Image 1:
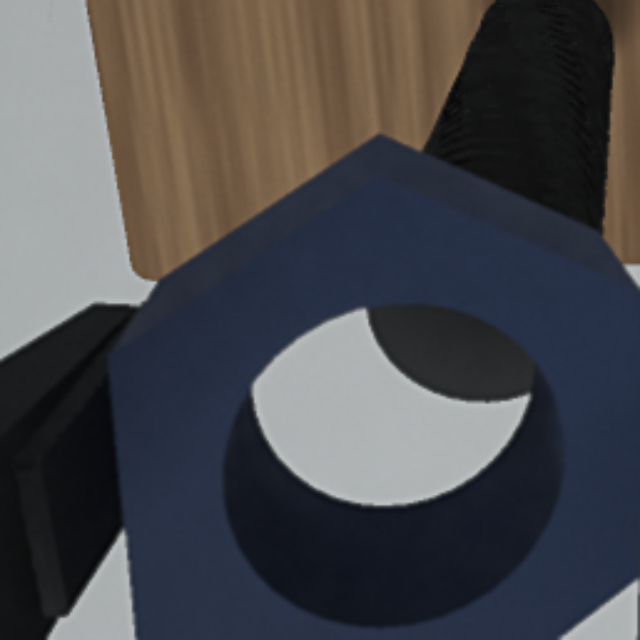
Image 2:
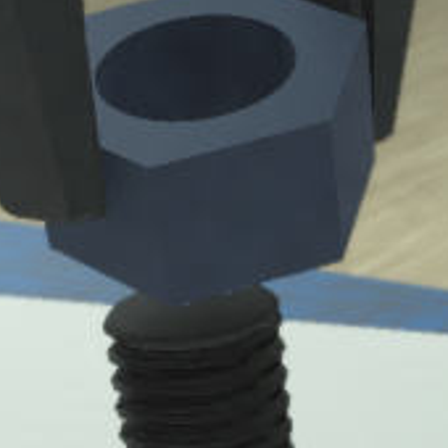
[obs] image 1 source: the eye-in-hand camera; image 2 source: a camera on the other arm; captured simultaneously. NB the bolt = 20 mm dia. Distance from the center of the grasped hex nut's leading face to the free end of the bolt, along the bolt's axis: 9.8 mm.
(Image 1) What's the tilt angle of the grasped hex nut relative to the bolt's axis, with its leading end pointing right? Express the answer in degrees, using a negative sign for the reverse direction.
-8
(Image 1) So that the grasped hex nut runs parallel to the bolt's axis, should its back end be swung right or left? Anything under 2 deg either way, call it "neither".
Left
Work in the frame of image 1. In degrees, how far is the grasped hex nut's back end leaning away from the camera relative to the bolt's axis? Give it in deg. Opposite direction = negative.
-15
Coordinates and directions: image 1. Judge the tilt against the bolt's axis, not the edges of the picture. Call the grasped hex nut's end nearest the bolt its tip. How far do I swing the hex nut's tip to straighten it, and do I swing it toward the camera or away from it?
15°, toward the camera
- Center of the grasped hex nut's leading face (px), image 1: (396, 372)
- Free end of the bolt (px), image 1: (479, 307)
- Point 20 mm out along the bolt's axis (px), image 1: (441, 455)
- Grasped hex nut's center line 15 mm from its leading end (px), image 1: (399, 453)
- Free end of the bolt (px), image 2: (191, 306)
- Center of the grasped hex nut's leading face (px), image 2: (214, 206)
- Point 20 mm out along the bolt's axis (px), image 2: (168, 124)
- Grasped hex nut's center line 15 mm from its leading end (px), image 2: (197, 83)
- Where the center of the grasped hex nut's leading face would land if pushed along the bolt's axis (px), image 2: (224, 292)
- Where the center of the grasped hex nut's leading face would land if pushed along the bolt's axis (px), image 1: (419, 307)
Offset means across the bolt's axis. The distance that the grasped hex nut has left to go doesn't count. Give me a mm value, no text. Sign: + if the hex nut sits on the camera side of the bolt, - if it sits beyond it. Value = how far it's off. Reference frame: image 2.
-3.2
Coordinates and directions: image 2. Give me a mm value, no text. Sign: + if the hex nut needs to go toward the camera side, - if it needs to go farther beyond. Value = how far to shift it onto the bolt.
3.2
